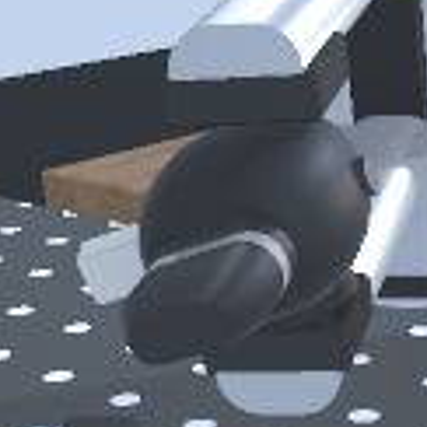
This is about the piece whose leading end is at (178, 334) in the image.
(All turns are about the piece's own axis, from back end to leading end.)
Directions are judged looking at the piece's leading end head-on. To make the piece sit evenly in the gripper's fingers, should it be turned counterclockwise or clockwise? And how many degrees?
16.4° clockwise
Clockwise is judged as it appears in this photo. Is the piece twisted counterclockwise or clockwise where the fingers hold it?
Counterclockwise
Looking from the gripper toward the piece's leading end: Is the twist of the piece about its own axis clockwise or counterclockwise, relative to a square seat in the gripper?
Clockwise
